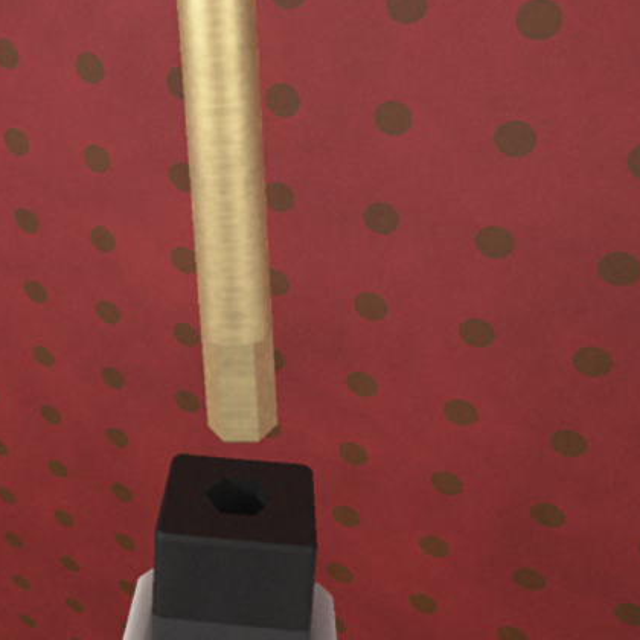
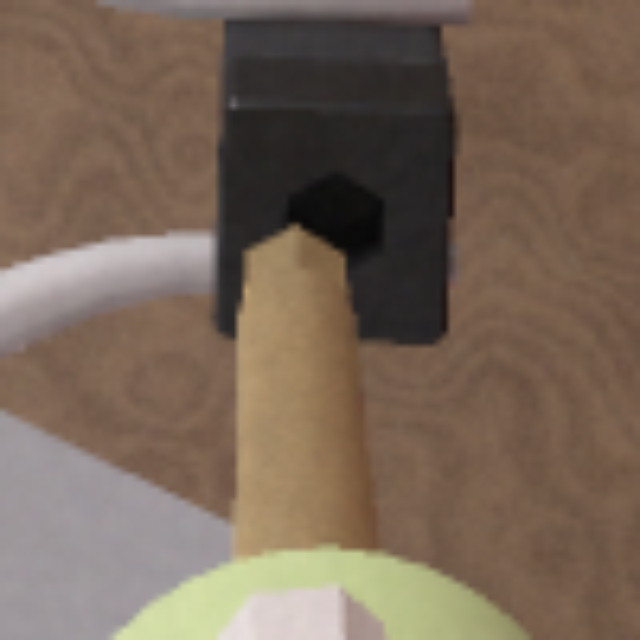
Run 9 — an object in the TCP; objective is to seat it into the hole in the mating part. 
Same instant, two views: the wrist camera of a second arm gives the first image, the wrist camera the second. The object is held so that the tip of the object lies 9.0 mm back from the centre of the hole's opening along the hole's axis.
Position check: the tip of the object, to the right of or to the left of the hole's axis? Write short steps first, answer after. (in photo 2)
Leading end at [293, 279], hole at [334, 225]
Gap along the axis ≈ 9.0 mm
Pushed straight in, it lands at [292, 224]
Its miss has a component of 42.3 px to the left
Scale that way ≈ 16.45 px/mm
Offset = 42.3 / 16.45 = 2.6 mm
Answer: left
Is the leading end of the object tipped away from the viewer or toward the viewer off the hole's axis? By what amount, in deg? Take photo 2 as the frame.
away, 6 deg
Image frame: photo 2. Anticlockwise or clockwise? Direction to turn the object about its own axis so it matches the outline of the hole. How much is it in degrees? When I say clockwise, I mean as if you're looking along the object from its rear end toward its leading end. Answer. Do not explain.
0 deg
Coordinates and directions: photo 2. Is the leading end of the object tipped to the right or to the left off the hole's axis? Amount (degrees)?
0 deg
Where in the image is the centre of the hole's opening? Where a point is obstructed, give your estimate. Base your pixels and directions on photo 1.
[238, 496]
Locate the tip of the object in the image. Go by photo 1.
[242, 428]
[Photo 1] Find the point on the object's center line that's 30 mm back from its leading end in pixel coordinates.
[223, 115]
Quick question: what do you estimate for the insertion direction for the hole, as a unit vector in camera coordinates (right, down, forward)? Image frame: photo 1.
[-0.04, 0.97, 0.23]
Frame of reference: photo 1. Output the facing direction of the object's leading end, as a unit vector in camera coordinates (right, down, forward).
[0.06, 0.97, 0.22]
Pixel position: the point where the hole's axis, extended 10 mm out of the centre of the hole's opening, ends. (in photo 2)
[338, 286]
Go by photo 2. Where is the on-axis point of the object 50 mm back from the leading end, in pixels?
[309, 582]
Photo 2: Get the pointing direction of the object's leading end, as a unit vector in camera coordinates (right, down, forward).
[0.00, -0.07, 1.00]
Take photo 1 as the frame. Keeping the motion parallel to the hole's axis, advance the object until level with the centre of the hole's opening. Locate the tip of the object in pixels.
[238, 512]
